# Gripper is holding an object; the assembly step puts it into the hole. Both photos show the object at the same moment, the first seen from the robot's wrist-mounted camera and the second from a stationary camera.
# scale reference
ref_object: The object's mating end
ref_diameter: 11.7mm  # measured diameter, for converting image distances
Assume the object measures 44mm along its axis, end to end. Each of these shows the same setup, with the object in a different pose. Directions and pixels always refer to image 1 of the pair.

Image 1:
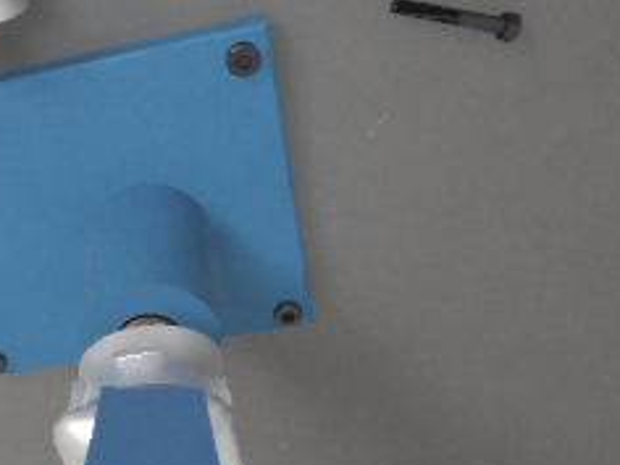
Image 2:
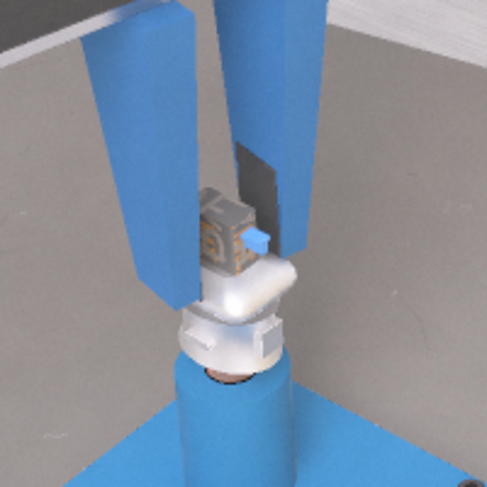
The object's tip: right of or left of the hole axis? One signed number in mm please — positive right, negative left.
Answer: 0
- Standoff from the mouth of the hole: 0 mm

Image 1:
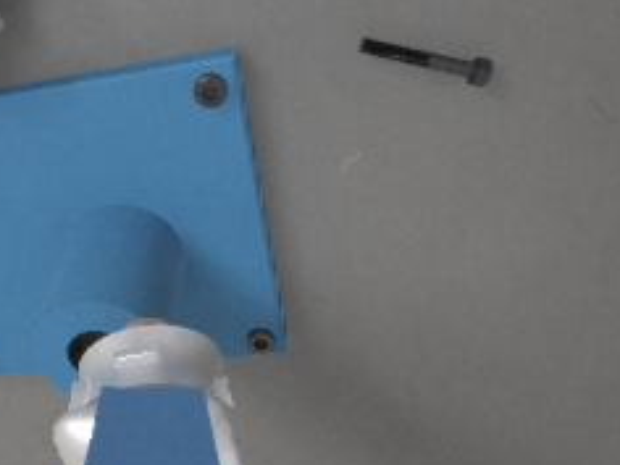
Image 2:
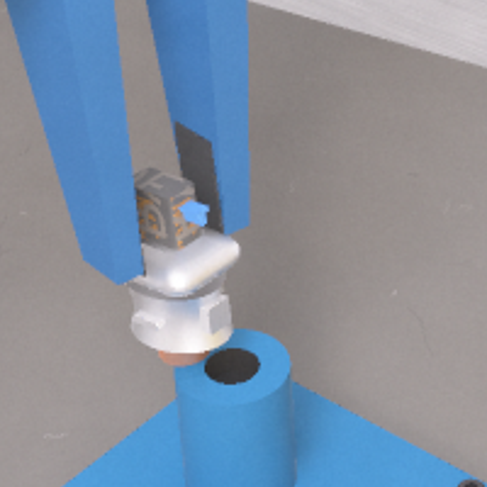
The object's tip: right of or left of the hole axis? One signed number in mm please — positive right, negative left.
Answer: 9
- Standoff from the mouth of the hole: 1 mm

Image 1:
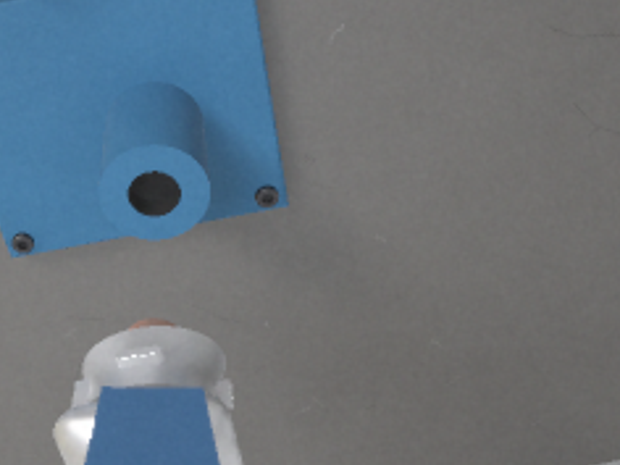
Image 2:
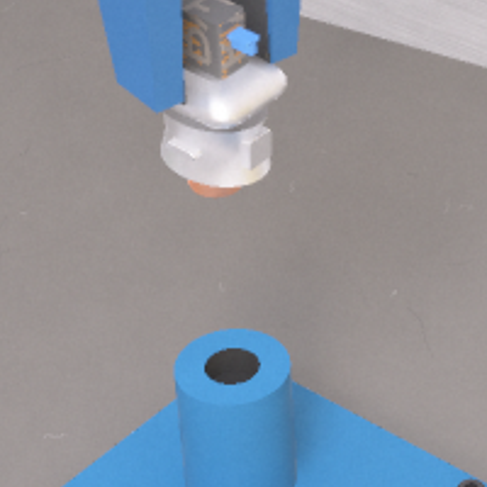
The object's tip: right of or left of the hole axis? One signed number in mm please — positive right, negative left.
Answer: 0
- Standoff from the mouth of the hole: 50 mm

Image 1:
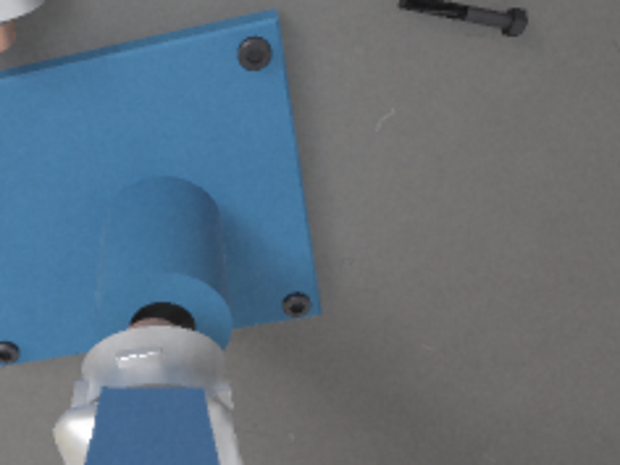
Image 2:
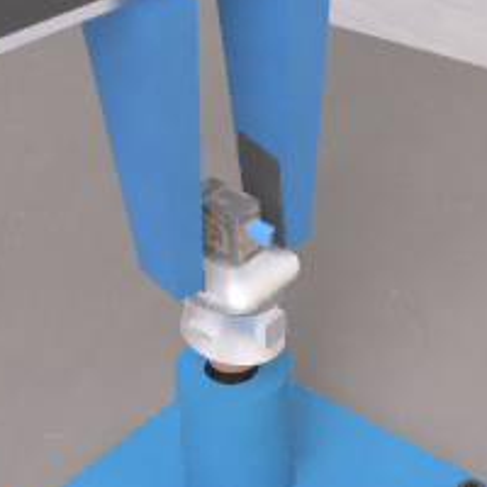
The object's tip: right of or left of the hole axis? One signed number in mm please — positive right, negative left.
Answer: -2
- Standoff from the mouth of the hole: 4 mm

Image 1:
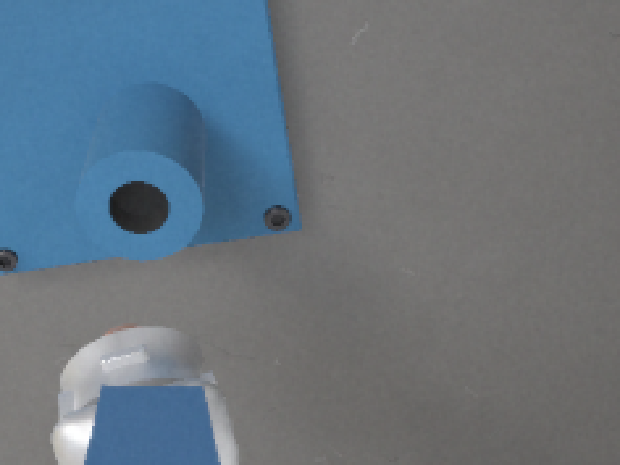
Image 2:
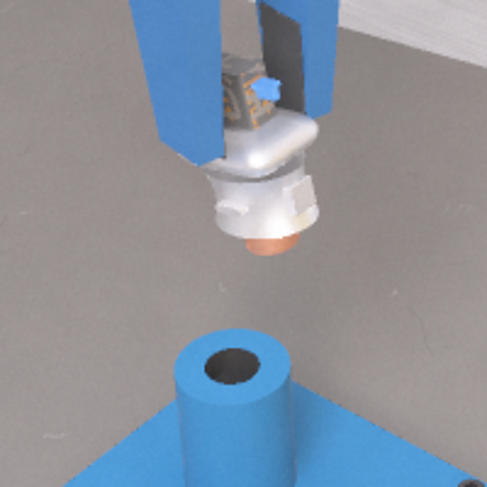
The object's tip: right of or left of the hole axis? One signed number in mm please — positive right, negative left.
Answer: 2
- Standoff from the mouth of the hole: 28 mm

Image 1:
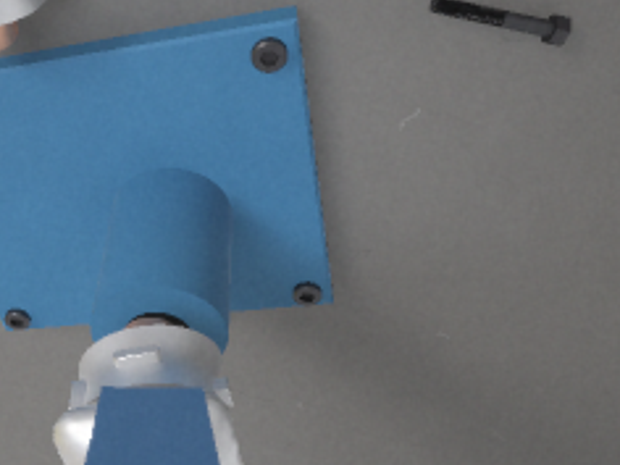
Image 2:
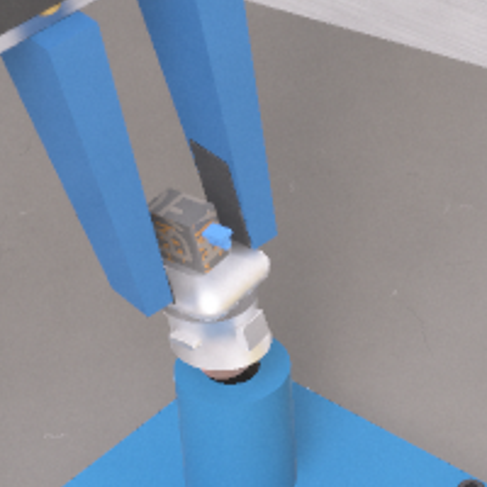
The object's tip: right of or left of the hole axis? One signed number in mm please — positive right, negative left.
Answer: -1
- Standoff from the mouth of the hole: 3 mm
